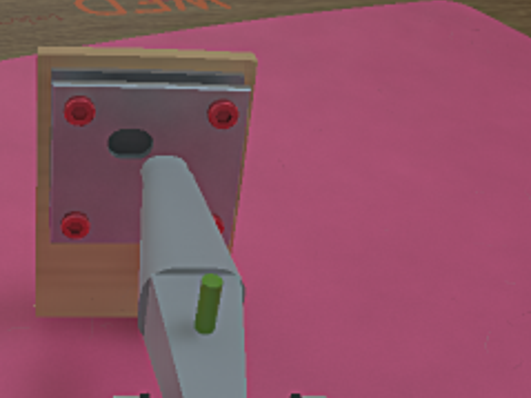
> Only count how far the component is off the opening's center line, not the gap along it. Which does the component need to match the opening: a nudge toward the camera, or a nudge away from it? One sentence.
It needs a nudge toward the camera.
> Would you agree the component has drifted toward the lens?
No
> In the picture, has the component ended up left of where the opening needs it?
No
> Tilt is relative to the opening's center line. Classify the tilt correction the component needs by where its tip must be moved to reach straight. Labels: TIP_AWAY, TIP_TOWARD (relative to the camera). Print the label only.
TIP_AWAY
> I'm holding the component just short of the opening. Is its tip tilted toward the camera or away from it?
Toward the camera.
